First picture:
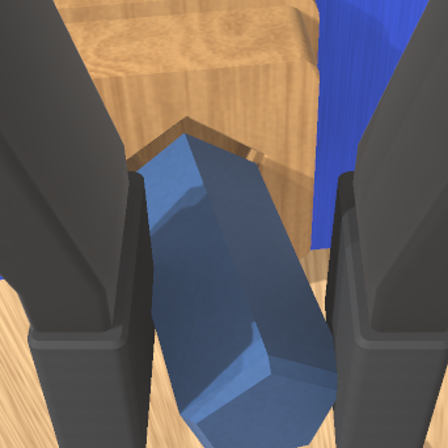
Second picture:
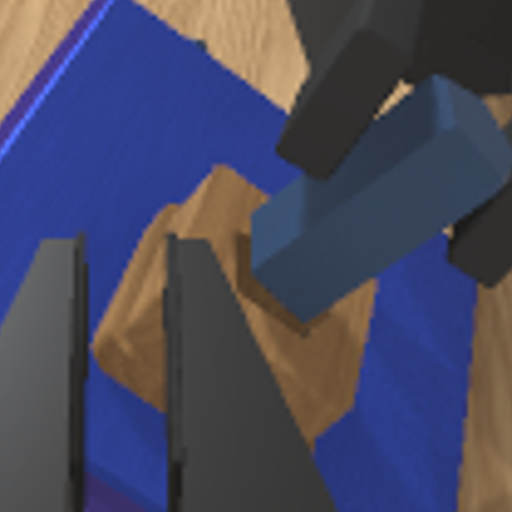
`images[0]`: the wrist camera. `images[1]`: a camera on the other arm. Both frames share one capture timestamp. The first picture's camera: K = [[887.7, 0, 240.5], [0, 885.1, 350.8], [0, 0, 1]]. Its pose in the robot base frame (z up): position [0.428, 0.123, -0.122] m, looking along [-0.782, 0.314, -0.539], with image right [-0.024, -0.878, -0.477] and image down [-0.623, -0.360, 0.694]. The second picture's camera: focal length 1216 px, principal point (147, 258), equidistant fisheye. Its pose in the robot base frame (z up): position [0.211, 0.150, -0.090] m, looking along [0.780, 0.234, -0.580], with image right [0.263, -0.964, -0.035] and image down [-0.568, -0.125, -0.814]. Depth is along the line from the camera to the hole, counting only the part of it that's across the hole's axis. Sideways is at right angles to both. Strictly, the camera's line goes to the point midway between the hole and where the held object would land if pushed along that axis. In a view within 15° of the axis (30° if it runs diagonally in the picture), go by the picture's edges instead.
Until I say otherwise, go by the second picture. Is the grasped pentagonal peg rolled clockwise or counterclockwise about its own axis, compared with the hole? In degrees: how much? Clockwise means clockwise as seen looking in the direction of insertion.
Clockwise, 1.4 deg

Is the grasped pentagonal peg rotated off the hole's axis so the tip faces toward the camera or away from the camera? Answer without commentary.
Toward

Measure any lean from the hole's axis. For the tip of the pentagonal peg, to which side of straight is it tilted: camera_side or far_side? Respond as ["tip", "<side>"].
["tip", "camera_side"]

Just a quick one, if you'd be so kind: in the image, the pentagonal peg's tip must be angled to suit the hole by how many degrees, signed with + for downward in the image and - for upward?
+8.6°
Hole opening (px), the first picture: (192, 181)
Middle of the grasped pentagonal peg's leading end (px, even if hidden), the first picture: (186, 187)
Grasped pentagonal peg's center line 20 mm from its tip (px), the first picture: (225, 298)
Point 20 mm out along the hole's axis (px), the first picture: (205, 295)
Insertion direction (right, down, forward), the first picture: [-0.11, -0.78, 0.62]
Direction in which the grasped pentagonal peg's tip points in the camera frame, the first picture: [-0.26, -0.75, 0.61]
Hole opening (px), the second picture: (281, 281)
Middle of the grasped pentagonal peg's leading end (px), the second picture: (282, 271)
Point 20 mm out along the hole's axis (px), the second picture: (366, 195)
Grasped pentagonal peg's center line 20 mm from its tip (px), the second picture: (384, 198)
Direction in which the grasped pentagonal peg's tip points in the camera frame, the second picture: [-0.64, 0.50, 0.58]
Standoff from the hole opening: 1.3 mm
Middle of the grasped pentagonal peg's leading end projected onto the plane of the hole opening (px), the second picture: (277, 276)
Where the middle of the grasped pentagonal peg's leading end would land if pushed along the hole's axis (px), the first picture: (185, 180)
